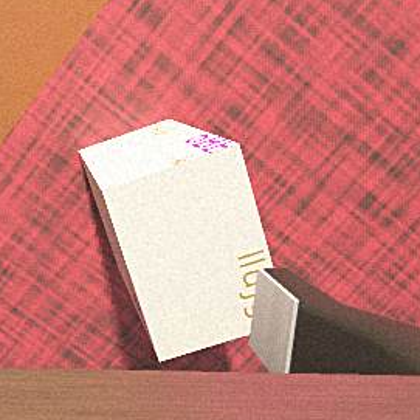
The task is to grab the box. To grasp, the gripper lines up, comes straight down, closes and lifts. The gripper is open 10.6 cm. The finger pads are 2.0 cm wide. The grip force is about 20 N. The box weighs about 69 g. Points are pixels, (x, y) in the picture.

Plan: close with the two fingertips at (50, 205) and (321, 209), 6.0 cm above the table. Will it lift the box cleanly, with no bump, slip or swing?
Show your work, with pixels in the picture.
Way in: clear.
The fingers overlap it by 2.4 cm from their tips.
Width at the pads: 5.4 cm
Once gripped, the pads press on it about 15° from head-on.
Weight: about 69 g
Center of mass: (165, 221), 1.2 cm horizontally from the middle of where it's gripped
The pads can hold that.
Answer: Yes
